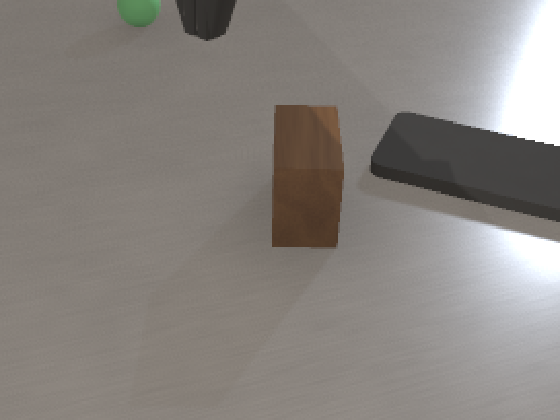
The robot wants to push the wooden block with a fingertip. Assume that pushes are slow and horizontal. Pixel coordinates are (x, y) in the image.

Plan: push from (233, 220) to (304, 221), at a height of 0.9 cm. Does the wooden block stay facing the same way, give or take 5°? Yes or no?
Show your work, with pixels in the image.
In the image, it goes mostly right.
The center of mass is at (304, 174). Projected to the push's height, it's at (303, 197).
The push's line passes below the center of mass.
Pushing right, below the center of mass, turns it counterclockwise.
Answer: No
